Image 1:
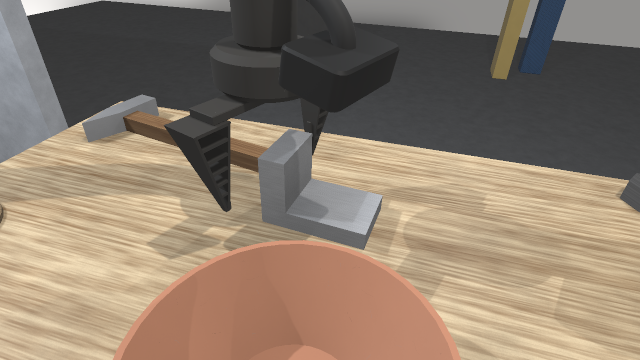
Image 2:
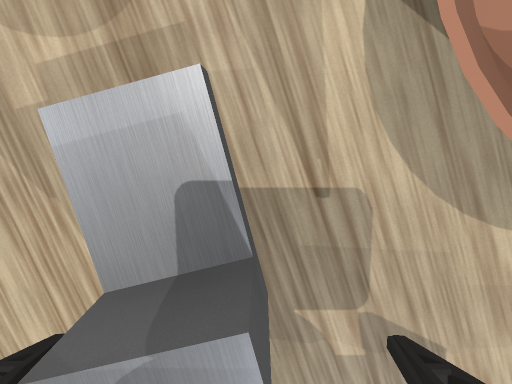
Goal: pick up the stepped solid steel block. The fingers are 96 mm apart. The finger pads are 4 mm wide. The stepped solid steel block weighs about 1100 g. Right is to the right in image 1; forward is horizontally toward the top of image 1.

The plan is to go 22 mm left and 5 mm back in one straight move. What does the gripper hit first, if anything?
The stepped solid steel block
